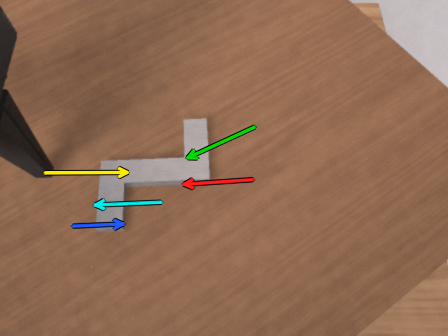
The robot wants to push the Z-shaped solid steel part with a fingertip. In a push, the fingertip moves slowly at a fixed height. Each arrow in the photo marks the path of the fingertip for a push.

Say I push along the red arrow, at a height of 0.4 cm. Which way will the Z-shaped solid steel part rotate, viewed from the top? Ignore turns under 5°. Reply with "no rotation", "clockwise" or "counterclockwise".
clockwise
